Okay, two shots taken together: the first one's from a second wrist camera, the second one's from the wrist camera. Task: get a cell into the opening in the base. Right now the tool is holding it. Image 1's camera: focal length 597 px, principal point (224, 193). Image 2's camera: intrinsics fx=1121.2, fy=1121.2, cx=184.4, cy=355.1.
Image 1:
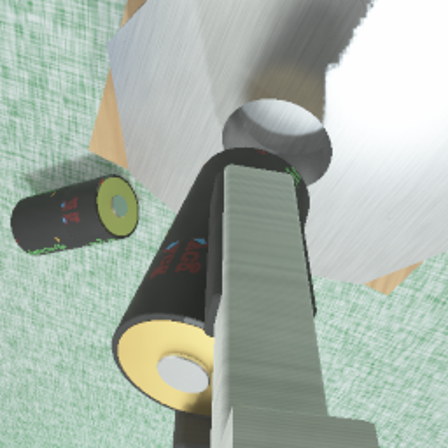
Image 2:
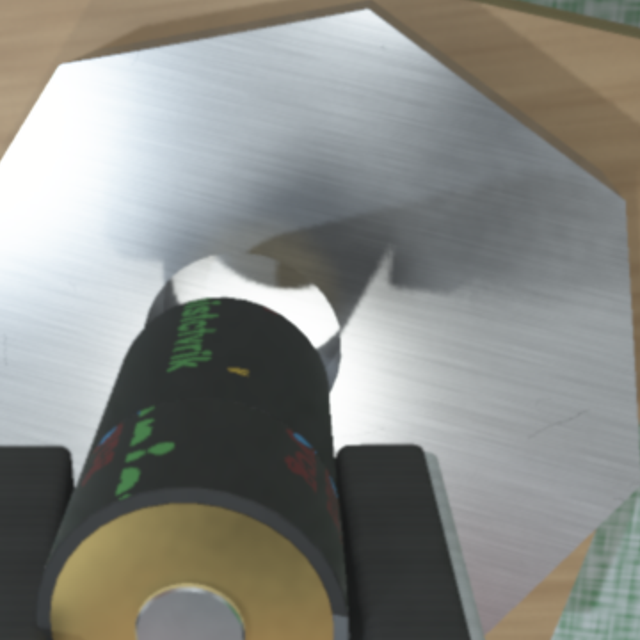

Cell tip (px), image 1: (252, 196)
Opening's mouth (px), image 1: (275, 147)
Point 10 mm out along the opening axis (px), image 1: (268, 167)
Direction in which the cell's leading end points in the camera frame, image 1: [0.26, -0.58, 0.77]
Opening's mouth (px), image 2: (240, 349)
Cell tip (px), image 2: (222, 396)
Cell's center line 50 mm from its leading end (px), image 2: (198, 571)
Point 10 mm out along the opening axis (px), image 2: (233, 371)
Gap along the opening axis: 0.024 m
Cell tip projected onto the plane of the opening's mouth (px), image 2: (242, 341)
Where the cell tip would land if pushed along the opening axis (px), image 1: (271, 145)
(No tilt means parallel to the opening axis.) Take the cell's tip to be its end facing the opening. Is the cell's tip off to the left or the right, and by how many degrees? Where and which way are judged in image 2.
The left, 5°
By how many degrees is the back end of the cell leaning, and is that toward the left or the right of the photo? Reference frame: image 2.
5°, toward the right.
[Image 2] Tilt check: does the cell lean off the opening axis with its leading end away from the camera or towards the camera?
Away
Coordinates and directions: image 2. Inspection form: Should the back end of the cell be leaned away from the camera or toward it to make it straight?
The back end should be leaned 2° away from the camera.
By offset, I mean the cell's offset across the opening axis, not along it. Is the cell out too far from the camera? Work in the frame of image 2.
No
